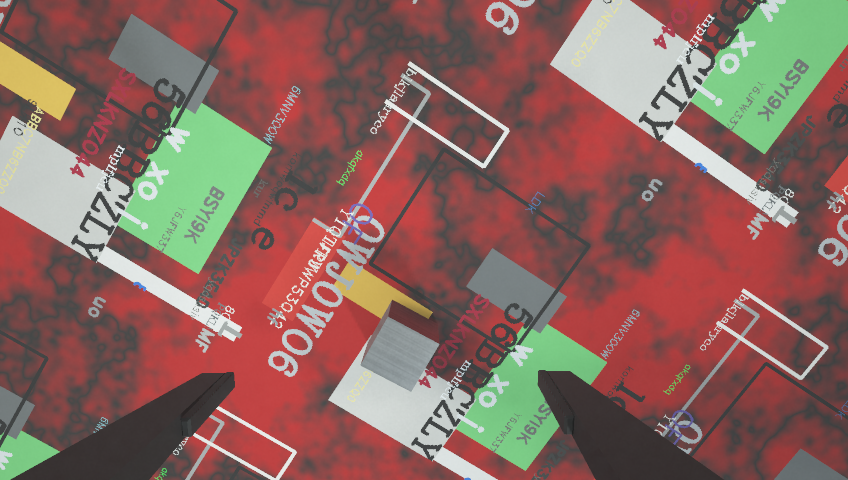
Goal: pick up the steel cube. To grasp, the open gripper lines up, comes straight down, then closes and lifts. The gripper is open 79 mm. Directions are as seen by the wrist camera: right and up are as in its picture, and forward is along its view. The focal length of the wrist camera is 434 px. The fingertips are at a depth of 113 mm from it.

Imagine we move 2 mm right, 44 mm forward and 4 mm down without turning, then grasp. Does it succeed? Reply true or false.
true
